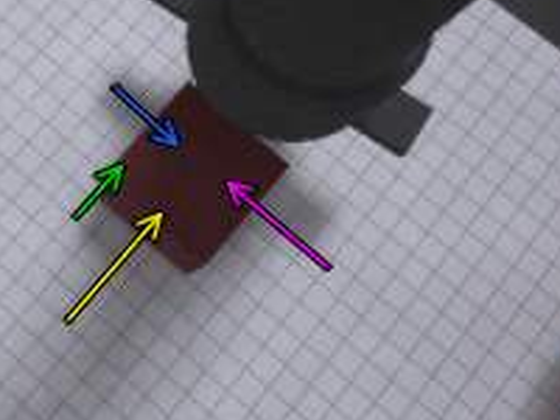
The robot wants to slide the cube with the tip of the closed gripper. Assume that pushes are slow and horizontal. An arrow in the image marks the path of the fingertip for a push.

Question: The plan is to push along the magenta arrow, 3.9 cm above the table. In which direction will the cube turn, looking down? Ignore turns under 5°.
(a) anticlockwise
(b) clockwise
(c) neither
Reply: a
